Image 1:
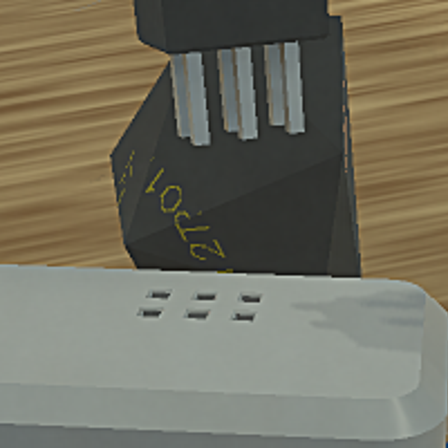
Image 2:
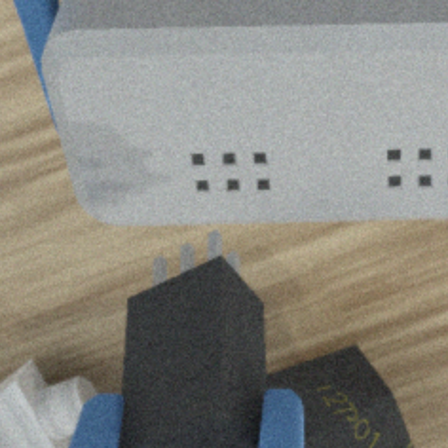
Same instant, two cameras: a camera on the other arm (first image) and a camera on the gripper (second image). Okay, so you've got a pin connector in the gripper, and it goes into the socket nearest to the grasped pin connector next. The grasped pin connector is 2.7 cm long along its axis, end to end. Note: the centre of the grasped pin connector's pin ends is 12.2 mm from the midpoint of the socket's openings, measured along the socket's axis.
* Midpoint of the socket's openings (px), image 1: [201, 304]
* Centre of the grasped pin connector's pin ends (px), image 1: [240, 133]
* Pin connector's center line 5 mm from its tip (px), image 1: [234, 60]
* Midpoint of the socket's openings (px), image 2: [230, 173]
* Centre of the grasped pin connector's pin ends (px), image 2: [196, 257]
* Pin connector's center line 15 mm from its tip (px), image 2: [195, 359]
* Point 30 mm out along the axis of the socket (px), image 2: [207, 351]
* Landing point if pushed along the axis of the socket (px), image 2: [206, 192]
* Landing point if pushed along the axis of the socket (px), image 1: [246, 293]

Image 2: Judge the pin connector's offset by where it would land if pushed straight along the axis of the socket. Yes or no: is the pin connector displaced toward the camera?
No

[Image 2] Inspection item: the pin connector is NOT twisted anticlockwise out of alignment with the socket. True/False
False

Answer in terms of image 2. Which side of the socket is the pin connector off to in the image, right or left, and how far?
Left, 2.3 mm

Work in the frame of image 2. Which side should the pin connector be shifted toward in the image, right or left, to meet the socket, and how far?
Right, 2.3 mm

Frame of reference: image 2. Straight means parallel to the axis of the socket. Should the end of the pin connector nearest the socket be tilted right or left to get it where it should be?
right

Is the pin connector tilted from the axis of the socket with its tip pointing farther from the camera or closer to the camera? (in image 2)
Closer

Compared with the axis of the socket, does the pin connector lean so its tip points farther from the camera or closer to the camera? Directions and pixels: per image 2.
Closer

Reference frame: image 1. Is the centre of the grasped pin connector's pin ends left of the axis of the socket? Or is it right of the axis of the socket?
Right

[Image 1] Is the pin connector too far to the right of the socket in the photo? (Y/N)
Y

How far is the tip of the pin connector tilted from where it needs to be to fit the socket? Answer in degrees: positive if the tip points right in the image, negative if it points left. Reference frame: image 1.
+3°

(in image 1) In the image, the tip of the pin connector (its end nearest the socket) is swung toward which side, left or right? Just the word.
right
